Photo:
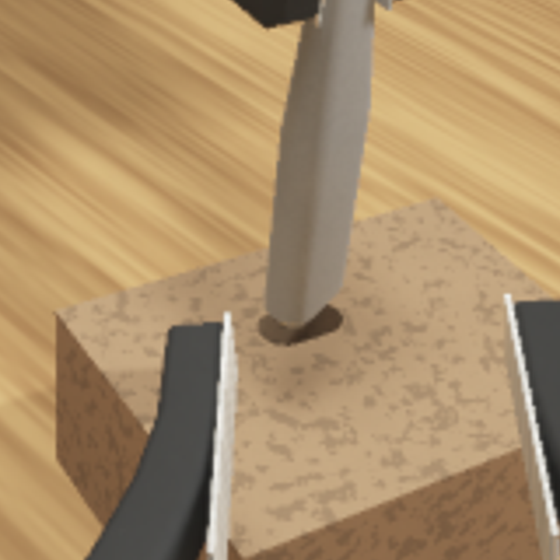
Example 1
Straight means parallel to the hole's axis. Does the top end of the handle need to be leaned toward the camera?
No
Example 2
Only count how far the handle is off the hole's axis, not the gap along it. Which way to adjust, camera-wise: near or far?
Far.
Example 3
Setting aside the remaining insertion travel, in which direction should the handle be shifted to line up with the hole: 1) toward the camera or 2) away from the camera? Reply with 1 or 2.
2
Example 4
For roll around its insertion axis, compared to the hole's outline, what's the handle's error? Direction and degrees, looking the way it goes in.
Counterclockwise 19°
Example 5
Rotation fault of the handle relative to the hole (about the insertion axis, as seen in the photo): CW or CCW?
CCW
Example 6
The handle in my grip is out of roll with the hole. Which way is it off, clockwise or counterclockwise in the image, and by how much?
Counterclockwise, by 19°.
